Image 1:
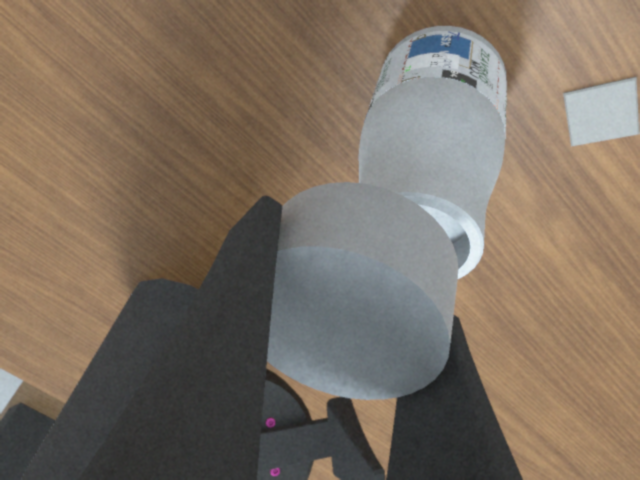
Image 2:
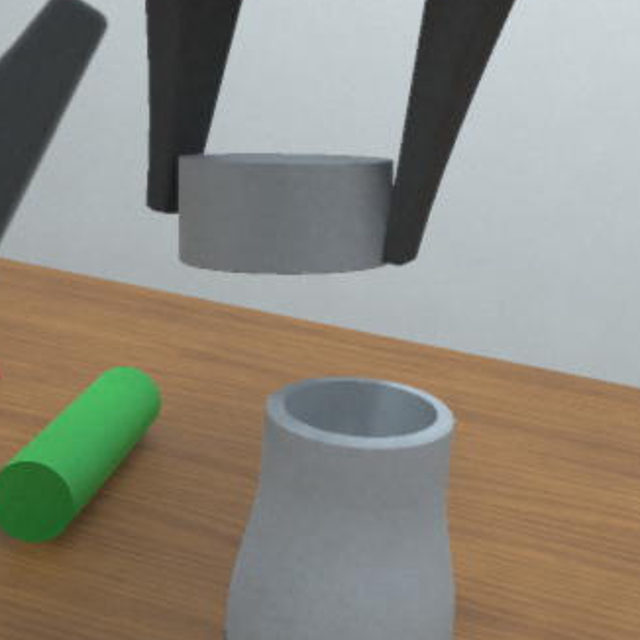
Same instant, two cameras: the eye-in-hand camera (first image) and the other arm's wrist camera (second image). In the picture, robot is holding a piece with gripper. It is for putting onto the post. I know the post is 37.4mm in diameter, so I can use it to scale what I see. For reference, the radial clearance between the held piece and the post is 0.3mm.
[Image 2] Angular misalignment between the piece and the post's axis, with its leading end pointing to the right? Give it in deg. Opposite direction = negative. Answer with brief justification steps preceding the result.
Leading end at x=286, y=259
20 mm back along its center line: x=287, y=160
If it were straight, that would be at x=294, y=162
The difference has a component of 7.8 px to the left
At about 5.04 px/mm, that's 7.8 / 5.04 = 1.5 mm
Its back end leans asin(1.5 / 20) = 4° that way, so its leading end points to the right
So: 4
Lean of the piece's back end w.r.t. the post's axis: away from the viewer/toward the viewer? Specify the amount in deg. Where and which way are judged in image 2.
6 deg away
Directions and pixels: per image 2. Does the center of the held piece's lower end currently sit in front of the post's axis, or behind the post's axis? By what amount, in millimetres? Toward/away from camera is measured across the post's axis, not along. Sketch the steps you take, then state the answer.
Image 2: leading end at x=286, y=259, post at x=361, y=407
Image 1: leading end at x=359, y=262, post at x=412, y=244
Let g be the gap along the axis, d the offset away from image 2's camera, and s the offset to the right in image 2
s ≈ -17.4 mm
In image 2 it looks 28.1 mm out along the axis: 0.94 g + 0.35 d + 0.01 s = 28.1
In image 1 it looks 6.0 mm out along the axis: 0.74 g - 0.62 d + 0.27 s = 6.0
Solving: g = 25.3 mm, d = 12.9 mm
So: 12.9 mm behind
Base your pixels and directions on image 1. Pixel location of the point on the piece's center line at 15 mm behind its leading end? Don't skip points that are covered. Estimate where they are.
x=343, y=311
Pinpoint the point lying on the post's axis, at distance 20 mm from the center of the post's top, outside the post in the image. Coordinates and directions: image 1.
x=402, y=302
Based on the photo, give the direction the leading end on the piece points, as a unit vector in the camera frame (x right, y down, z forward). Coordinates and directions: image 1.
[0.27, -0.62, 0.74]
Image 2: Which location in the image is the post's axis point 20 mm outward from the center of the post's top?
x=370, y=310
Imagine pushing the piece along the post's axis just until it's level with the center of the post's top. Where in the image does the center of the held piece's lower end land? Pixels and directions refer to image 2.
x=276, y=378
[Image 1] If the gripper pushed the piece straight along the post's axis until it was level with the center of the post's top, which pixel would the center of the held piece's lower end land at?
x=378, y=187
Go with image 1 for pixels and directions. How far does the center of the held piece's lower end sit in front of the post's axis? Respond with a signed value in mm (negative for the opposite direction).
18.2
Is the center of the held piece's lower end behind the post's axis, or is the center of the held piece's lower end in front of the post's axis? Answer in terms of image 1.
In front
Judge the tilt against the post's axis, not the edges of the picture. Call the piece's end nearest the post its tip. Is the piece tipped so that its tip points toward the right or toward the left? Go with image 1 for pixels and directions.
Its tip points toward the right.
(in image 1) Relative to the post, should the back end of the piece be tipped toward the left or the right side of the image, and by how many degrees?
Toward the right side, 2 degrees
